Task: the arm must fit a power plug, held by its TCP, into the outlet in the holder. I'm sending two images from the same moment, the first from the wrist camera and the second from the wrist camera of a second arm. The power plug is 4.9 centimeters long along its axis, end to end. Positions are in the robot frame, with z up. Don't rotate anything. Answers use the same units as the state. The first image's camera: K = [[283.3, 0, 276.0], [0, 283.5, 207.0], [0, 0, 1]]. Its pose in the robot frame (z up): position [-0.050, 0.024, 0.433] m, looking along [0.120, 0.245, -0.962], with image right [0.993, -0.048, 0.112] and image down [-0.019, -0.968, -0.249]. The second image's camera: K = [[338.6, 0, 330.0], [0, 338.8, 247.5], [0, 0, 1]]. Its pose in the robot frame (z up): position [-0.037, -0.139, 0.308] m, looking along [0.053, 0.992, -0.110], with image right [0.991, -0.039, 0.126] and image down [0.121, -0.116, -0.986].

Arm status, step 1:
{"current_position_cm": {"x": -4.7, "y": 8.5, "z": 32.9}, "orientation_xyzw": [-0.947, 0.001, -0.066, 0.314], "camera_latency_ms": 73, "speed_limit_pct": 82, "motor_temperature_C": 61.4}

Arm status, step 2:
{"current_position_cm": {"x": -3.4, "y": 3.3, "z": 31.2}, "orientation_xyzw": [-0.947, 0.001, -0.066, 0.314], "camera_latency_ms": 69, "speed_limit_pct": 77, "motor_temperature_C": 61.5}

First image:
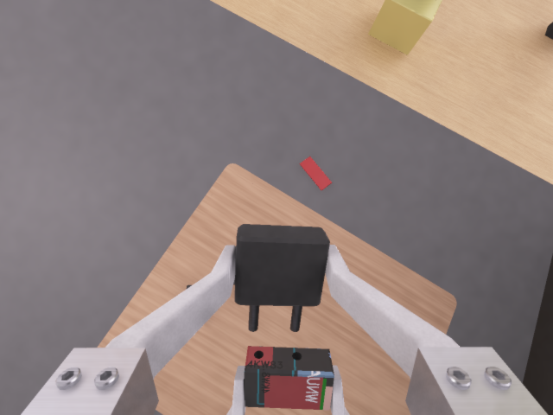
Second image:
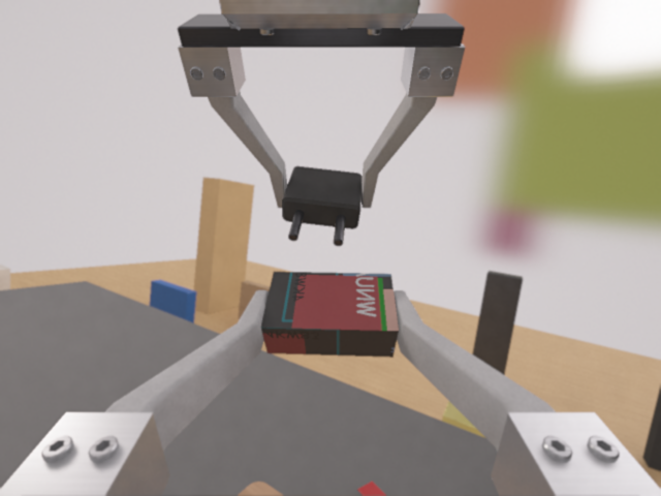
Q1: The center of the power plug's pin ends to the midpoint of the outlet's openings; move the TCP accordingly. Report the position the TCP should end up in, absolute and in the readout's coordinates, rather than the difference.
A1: {"x": -3.1, "y": 1.8, "z": 29.6}

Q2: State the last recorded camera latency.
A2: 69 ms
